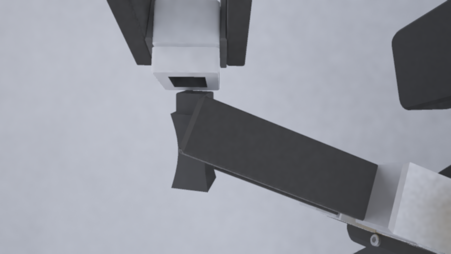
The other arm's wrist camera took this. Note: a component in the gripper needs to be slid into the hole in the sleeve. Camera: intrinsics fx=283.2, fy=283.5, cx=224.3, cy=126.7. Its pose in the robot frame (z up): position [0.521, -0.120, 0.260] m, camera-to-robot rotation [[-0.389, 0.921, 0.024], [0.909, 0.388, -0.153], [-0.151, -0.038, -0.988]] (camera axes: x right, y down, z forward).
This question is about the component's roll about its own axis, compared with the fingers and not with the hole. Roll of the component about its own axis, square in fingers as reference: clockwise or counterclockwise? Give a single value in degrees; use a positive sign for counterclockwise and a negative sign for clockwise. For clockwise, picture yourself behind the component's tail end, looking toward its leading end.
+20
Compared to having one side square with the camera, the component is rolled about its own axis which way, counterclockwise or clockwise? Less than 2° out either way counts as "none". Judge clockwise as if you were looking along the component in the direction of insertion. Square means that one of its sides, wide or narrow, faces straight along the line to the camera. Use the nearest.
Counterclockwise
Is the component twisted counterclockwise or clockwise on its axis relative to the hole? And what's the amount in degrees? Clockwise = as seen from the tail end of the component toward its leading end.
Counterclockwise, 11°
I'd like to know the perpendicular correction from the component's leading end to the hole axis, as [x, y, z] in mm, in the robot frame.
[0.2, -1.4, 3.7]
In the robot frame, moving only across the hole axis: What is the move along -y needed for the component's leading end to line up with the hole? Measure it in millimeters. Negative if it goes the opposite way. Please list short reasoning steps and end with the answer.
Move right ≈ -2.3 mm, along [-0.36, 0.89, -0.27]
Move to the far side ≈ -3.2 mm, along [0.20, -0.21, -0.96]
y: -2.3 × 0.89 + -3.2 × -0.21 = -1.4 mm
Answer: +1.4
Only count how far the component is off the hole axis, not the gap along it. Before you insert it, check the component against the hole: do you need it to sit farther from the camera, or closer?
Closer
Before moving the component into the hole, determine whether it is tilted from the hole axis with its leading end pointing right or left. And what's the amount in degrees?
Left, 1°
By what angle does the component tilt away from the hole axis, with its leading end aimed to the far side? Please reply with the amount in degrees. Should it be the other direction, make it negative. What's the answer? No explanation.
-22
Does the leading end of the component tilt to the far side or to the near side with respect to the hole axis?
Near side
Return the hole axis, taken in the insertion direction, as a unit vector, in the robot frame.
[-0.91, -0.40, -0.10]
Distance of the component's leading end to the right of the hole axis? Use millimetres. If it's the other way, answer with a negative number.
+2.3
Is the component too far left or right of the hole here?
right
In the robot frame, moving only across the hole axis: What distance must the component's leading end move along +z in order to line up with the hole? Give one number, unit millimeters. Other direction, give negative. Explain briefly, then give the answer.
Move right ≈ -2.3 mm, along [-0.36, 0.89, -0.27]
Move to the far side ≈ -3.2 mm, along [0.20, -0.21, -0.96]
z: -2.3 × -0.27 + -3.2 × -0.96 = 3.7 mm
Answer: +3.7
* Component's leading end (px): (195, 92)
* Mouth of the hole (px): (188, 82)
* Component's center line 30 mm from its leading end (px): (194, 175)
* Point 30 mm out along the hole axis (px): (186, 175)
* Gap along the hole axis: 2.3 mm
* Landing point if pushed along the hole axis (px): (195, 85)
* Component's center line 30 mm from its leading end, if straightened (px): (193, 182)
